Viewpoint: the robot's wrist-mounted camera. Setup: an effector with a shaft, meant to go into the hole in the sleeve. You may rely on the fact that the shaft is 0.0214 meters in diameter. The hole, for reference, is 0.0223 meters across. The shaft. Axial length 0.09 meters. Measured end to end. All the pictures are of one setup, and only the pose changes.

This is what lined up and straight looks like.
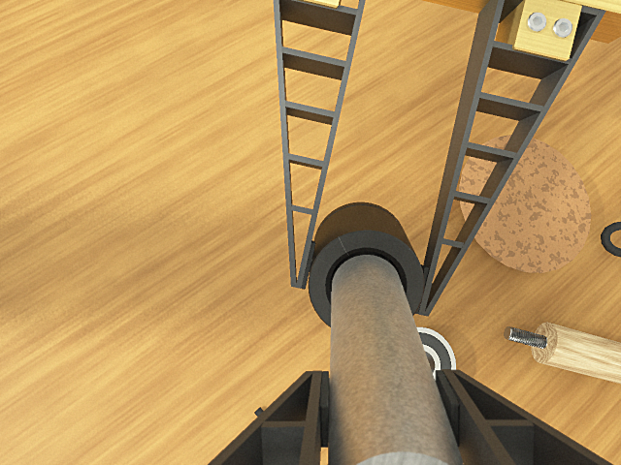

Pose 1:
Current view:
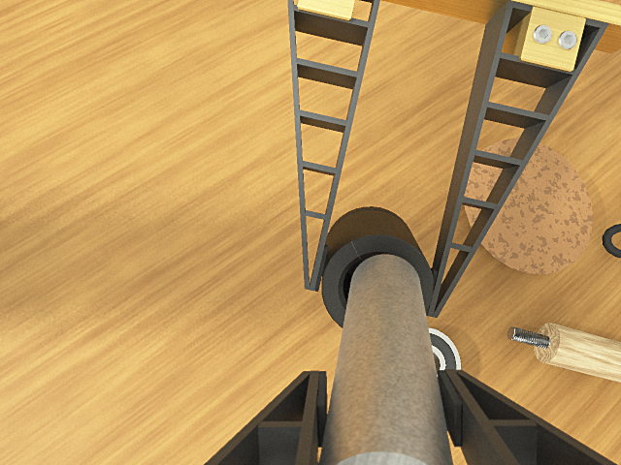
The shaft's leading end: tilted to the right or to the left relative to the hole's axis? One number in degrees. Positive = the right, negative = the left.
5
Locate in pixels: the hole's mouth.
x=377, y=289
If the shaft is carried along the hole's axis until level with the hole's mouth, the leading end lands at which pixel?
x=383, y=279

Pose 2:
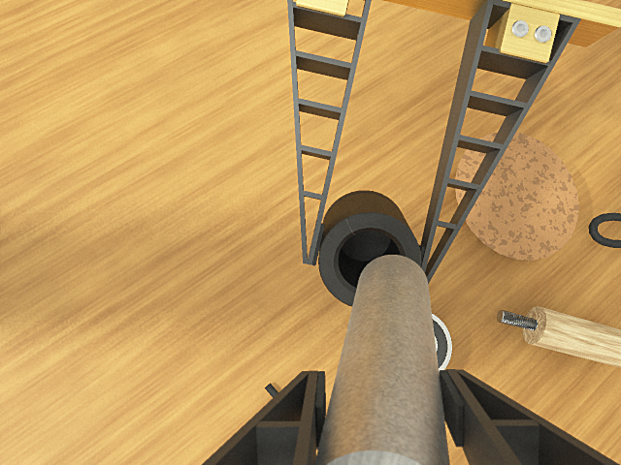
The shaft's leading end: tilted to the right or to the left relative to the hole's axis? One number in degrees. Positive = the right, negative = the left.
7
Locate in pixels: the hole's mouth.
x=369, y=262
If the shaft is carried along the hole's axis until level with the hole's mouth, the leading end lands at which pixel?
x=385, y=263

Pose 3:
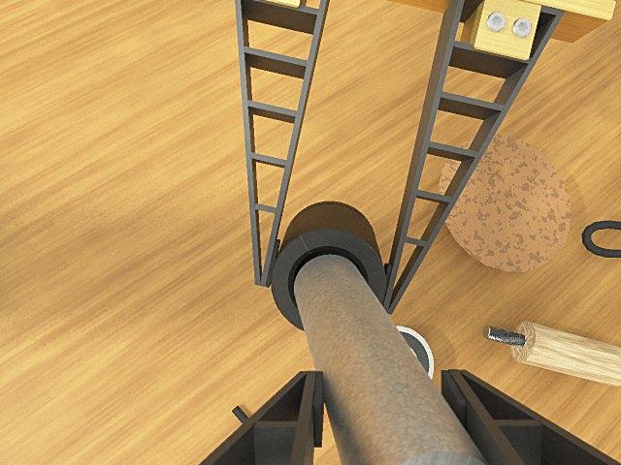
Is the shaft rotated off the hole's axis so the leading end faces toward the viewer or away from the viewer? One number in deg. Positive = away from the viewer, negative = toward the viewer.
0
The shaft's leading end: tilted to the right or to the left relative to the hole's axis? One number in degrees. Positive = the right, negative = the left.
-10
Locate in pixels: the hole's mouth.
x=328, y=284
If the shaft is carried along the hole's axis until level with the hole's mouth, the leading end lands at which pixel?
x=328, y=284
